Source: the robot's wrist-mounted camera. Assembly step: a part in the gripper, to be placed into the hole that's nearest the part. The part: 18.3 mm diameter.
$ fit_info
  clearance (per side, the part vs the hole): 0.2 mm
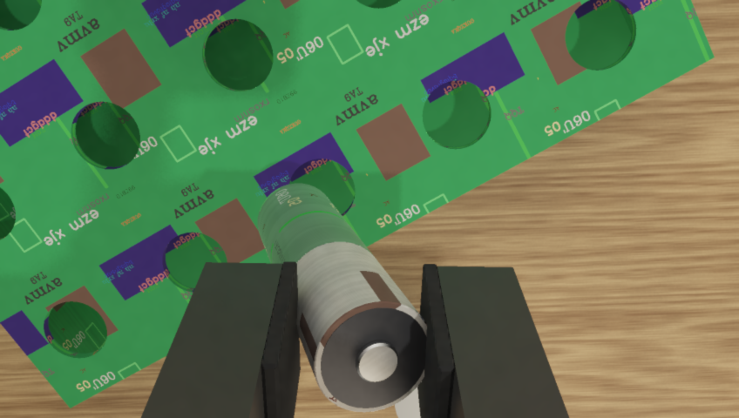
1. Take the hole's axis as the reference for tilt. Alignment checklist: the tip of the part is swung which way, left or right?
left

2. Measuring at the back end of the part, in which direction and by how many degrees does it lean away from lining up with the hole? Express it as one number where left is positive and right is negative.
-16°

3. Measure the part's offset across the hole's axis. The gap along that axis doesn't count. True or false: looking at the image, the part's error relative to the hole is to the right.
False

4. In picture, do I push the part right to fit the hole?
Yes

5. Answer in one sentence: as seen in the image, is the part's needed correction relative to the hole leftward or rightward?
Its needed correction is rightward.
